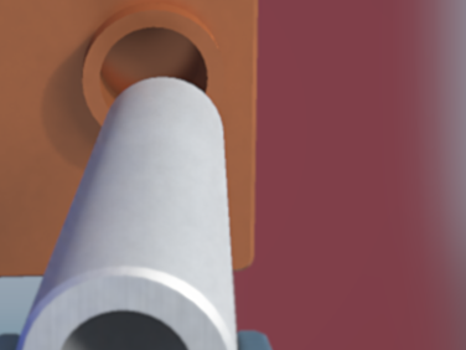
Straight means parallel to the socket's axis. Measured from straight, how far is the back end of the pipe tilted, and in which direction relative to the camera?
7°, toward the camera
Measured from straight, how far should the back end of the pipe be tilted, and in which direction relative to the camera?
7°, away from the camera
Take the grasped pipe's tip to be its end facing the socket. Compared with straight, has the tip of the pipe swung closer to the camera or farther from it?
farther
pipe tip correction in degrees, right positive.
-4
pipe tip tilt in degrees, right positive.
4
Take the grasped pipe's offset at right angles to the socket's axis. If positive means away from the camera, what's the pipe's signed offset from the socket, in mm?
+2 mm
